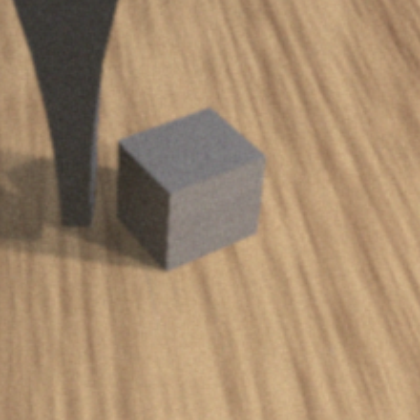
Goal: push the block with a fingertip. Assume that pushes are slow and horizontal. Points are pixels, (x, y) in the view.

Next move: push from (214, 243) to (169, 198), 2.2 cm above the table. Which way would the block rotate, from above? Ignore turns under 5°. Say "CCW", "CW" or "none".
CW
